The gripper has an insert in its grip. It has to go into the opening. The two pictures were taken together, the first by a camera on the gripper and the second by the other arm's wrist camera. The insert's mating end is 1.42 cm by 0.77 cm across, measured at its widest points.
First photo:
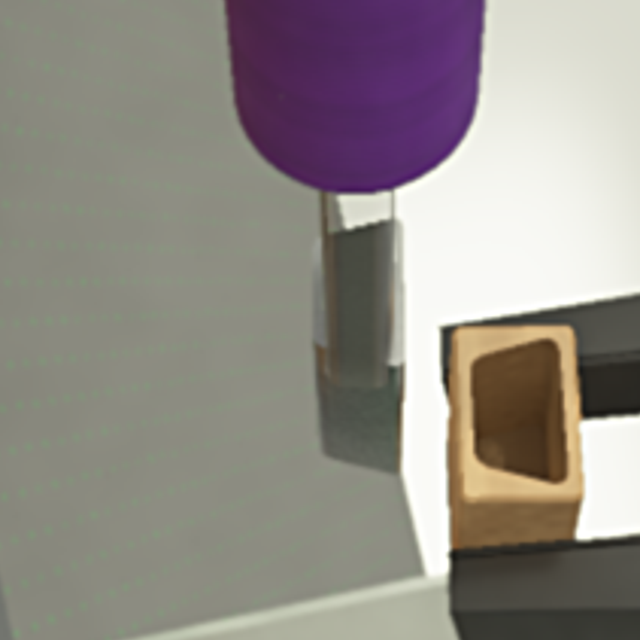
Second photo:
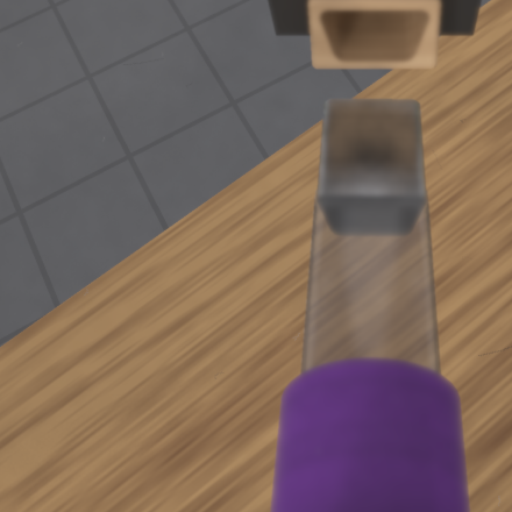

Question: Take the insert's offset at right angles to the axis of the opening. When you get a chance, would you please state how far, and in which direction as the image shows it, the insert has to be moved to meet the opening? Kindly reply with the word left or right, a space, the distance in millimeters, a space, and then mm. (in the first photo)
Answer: right 14.3 mm

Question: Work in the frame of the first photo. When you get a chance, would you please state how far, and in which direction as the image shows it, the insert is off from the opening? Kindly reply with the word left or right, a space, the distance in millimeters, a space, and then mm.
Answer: left 14.3 mm

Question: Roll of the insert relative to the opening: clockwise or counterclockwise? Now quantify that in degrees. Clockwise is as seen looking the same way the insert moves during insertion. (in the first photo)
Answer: clockwise, 0.6°
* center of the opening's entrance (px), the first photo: [518, 410]
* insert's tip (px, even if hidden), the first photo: [360, 407]
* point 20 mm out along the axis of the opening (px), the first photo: [533, 295]
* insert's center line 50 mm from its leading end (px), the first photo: [356, 69]
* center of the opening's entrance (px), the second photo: [374, 36]
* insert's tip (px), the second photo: [371, 118]
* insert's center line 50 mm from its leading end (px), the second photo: [370, 418]
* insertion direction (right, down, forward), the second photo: [0.00, -0.69, 0.73]
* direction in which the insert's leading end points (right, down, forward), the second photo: [0.00, -0.69, 0.72]
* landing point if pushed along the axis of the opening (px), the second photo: [371, 117]
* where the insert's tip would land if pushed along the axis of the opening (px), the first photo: [360, 408]

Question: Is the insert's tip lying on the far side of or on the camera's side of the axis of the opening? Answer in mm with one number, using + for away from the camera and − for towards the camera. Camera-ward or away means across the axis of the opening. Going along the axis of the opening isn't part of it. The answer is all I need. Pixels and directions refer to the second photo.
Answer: +14.3

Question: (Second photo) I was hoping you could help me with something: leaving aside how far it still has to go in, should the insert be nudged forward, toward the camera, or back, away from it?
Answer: forward
